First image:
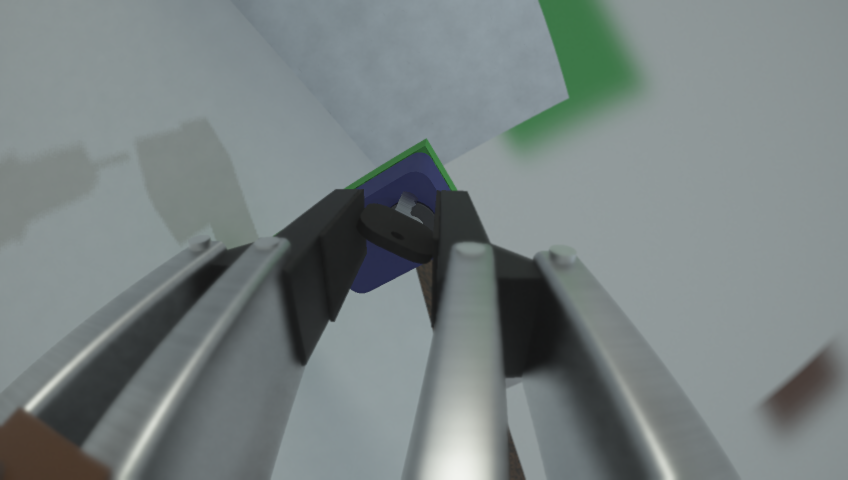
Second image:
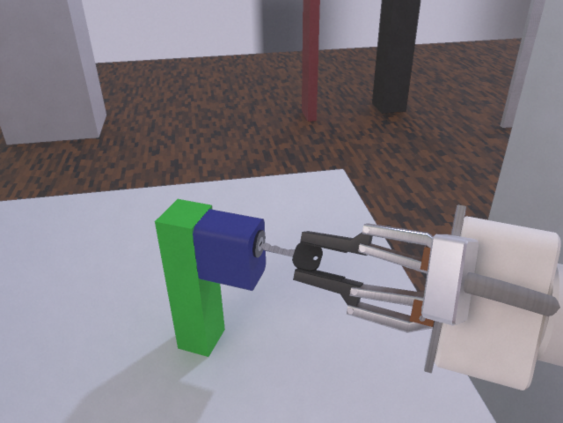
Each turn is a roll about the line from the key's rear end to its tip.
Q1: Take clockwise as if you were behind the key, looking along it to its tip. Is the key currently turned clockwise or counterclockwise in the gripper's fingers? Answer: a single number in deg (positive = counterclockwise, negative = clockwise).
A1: -26
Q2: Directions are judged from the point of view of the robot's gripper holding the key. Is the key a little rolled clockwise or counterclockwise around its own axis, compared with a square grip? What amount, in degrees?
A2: clockwise, 26 degrees
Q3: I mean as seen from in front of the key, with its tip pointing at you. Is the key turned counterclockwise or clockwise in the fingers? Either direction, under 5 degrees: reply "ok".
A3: counterclockwise
